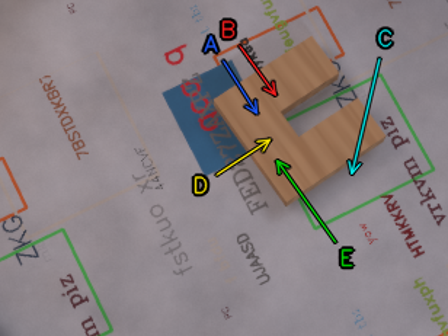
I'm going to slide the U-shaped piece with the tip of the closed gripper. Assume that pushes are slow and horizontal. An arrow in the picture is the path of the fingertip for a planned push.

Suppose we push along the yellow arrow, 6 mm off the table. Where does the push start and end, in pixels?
From (216, 174) to (269, 139)

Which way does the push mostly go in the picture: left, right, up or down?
right

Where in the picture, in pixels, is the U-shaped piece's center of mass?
(295, 122)

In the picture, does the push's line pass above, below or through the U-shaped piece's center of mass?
Through it

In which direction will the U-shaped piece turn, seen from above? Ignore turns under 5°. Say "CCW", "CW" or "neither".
neither
